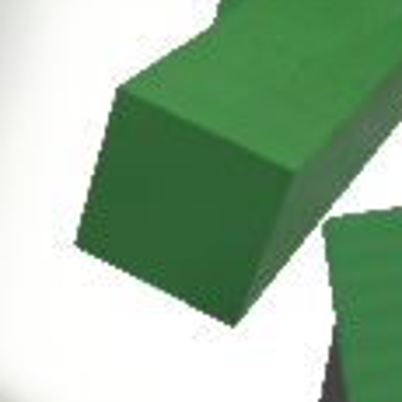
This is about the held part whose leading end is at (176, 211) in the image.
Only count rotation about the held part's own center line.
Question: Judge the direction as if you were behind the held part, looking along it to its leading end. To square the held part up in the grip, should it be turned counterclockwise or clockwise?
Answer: clockwise
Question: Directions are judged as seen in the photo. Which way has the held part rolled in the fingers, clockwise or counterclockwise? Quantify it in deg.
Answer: clockwise, 20°
